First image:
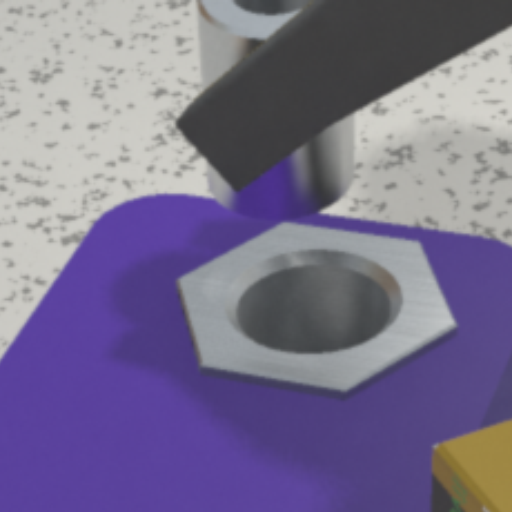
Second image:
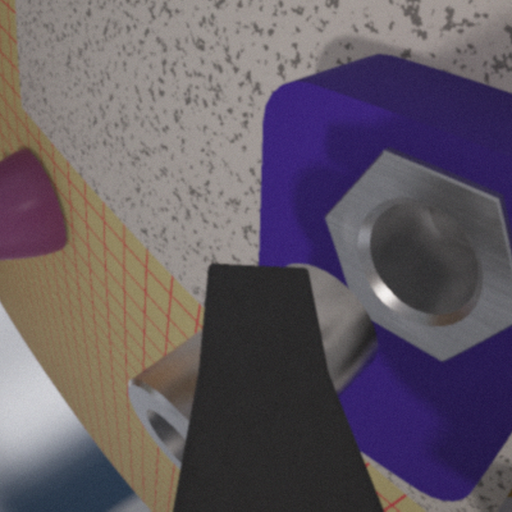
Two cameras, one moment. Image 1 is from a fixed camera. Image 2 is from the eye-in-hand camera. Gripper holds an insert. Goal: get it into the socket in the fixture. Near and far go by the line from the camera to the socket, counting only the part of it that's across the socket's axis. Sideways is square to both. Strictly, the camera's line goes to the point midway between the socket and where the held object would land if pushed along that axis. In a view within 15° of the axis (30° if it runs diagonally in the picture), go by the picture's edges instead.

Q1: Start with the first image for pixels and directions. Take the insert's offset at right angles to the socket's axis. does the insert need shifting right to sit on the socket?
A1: yes
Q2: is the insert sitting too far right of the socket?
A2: no
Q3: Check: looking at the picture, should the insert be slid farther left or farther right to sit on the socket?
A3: Farther right
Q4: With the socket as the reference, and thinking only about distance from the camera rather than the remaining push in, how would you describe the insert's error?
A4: Further from the camera than the target
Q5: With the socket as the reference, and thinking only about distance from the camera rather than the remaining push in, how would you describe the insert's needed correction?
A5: Closer to the camera
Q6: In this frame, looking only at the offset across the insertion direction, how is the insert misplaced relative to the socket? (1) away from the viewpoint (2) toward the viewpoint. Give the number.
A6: 1
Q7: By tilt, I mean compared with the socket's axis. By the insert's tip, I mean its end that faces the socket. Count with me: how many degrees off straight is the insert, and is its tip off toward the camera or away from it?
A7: 4 degrees, away from the camera.
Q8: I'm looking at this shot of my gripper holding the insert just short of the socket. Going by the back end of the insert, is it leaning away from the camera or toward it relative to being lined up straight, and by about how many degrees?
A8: Toward the camera, 4°
